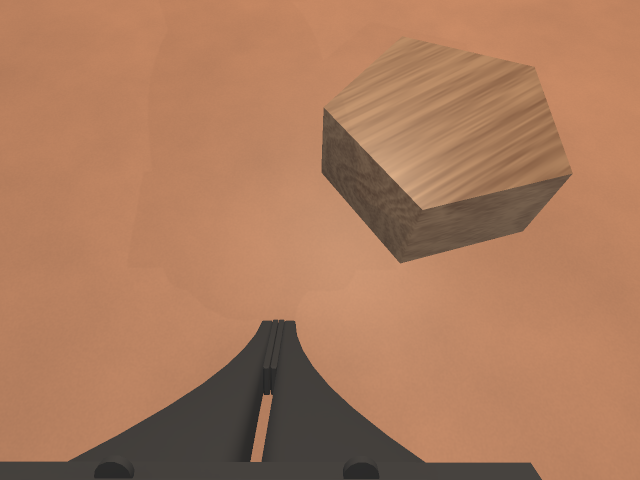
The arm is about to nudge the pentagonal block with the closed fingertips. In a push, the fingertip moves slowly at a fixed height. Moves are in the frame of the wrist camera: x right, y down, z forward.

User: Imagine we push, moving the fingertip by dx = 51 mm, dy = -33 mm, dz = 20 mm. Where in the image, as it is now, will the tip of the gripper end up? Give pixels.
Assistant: (430, 225)

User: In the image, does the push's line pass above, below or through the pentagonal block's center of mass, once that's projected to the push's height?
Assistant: Below it

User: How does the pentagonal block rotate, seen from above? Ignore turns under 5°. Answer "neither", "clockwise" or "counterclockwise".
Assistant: counterclockwise

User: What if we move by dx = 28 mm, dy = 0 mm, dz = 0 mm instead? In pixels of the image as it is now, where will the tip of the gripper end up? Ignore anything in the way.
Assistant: (370, 331)

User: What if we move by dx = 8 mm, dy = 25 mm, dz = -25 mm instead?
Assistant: (302, 459)

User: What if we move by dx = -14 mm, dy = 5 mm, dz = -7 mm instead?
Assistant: (226, 353)
